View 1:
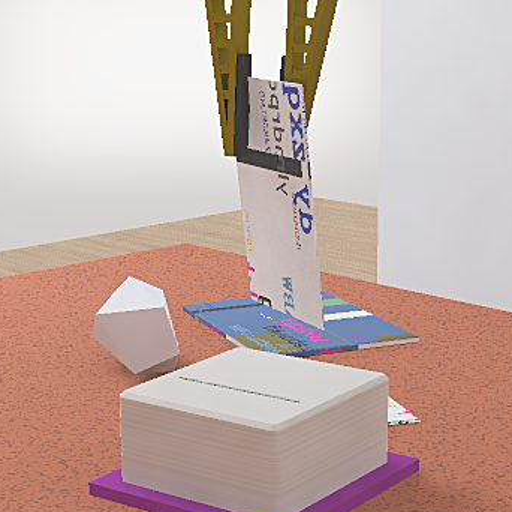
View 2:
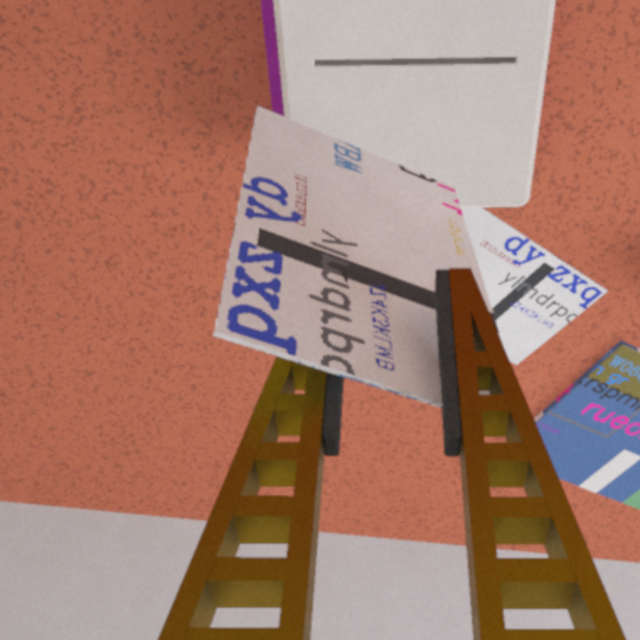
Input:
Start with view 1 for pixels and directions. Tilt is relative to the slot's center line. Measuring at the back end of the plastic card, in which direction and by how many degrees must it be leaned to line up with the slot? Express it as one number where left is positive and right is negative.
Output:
-5°

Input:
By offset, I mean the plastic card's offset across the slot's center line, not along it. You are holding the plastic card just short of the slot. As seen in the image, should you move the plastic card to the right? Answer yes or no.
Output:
No

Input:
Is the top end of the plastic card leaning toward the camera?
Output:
Yes

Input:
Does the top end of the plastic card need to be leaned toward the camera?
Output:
No

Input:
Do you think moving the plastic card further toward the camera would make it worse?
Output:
Yes

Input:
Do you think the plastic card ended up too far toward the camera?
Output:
Yes
